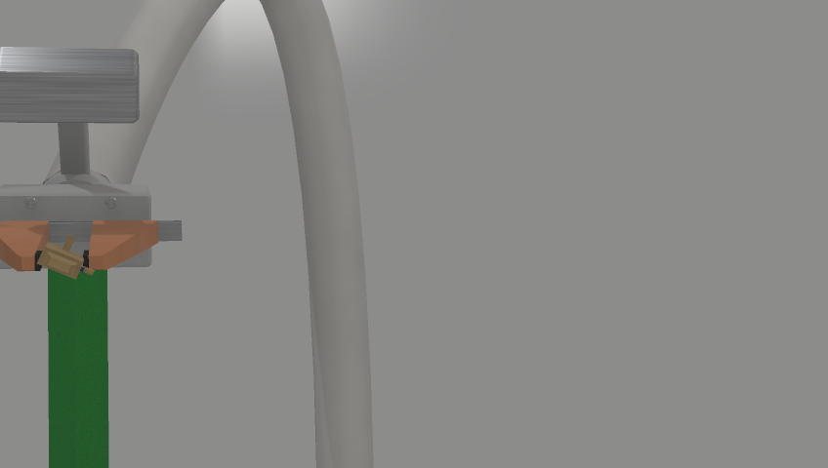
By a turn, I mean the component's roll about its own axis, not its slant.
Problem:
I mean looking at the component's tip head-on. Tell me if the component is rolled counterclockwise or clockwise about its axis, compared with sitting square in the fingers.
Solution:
clockwise
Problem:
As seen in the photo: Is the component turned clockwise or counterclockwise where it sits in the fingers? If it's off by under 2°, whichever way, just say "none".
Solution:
clockwise
